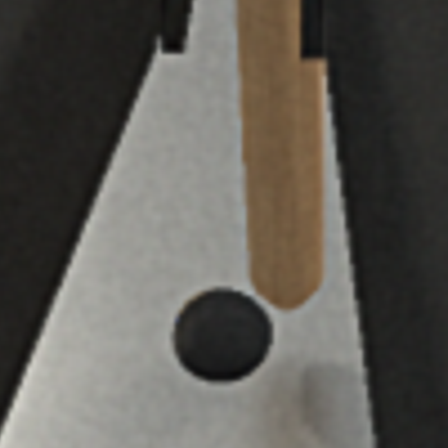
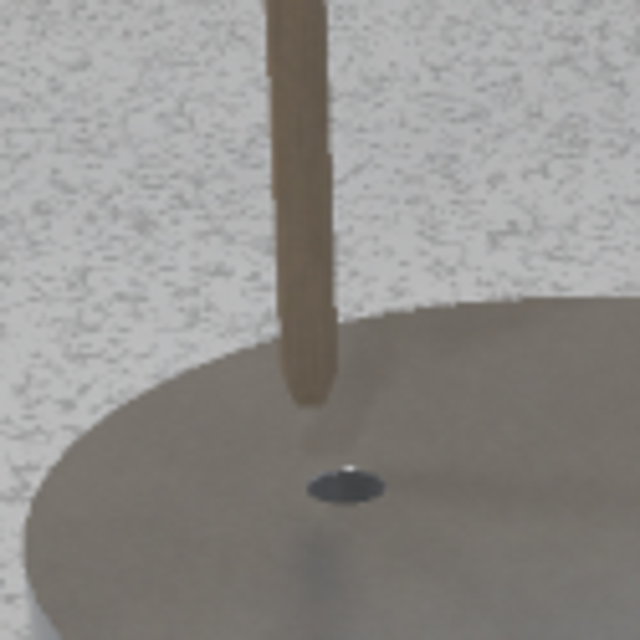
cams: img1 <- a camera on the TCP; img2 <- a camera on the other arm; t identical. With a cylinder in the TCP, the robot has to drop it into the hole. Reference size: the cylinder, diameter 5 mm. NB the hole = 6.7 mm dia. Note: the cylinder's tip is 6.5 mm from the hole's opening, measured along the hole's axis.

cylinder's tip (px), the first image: (287, 291)
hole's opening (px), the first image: (222, 334)
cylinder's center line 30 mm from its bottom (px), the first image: (280, 46)
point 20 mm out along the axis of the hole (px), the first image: (212, 187)
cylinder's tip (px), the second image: (310, 401)
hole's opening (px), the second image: (346, 486)
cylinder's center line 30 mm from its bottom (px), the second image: (297, 66)
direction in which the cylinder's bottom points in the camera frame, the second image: [0.02, 0.93, 0.38]
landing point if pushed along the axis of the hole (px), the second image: (313, 470)
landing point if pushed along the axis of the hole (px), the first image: (288, 336)
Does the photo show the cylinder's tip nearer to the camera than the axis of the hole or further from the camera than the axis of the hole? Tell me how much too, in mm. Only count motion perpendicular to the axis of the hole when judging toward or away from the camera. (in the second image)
further, 3.5 mm
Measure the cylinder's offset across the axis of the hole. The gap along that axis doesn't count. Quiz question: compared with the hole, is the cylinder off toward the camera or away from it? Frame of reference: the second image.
Away from it
